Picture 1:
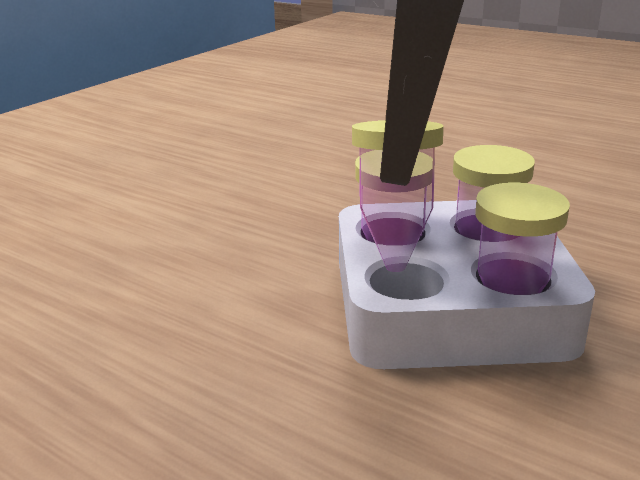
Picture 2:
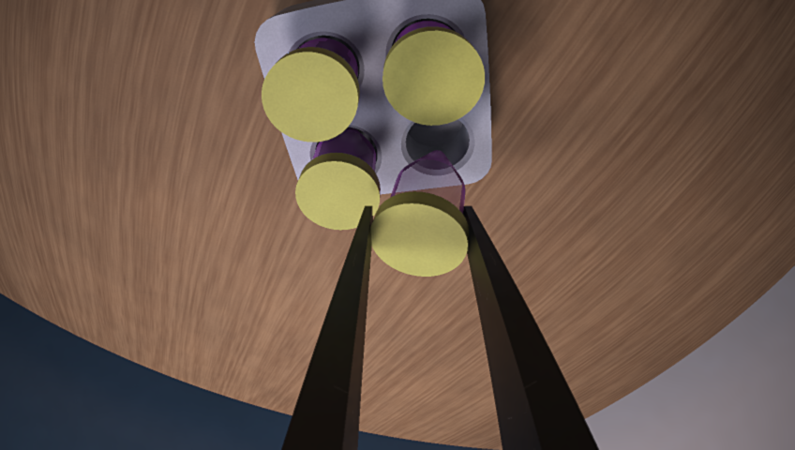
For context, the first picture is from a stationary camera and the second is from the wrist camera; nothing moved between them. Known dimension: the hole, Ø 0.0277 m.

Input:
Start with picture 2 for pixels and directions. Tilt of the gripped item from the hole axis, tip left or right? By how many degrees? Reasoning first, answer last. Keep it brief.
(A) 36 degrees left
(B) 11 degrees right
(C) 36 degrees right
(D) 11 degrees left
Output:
Tip at (437, 156)
50 mm back along its center line: (419, 236)
If it were straight, that would be at (449, 236)
The difference has a component of 30.1 px left
At about 3.06 px/mm, that's 30.1 / 3.06 = 9.8 mm
Its back end leans asin(9.8 / 50) = 11° that way, so its tip points right
Final answer: B

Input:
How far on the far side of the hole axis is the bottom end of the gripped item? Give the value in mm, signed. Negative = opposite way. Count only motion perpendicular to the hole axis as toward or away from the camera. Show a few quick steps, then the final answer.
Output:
Picture 2: tip at (437, 156), hole at (438, 144)
Picture 1: tip at (395, 269), hole at (406, 276)
Let g be the gap along the axis, d the offset away from picture 2's camera, and s the offset to the right in picture 2
s ≈ -1.1 mm
In picture 2 it looks 5.0 mm out along the axis: 0.49 g + 0.87 d + 0.01 s = 5.0
In picture 1 it looks 2.7 mm out along the axis: 0.86 g - 0.11 d - 0.5 s = 2.7
Solving: g = 3.0 mm, d = 4.1 mm
Final answer: 4.1

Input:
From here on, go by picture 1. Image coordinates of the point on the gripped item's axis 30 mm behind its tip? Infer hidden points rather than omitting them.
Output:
(396, 190)

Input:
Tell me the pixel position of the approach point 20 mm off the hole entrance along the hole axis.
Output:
(408, 229)

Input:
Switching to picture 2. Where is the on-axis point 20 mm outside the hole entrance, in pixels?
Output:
(442, 170)

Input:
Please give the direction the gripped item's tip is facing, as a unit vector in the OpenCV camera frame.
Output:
[0.20, -0.65, 0.73]

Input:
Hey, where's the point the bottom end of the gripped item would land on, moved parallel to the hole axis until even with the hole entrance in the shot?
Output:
(436, 153)

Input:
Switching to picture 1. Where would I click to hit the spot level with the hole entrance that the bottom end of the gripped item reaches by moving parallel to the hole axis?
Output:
(395, 275)
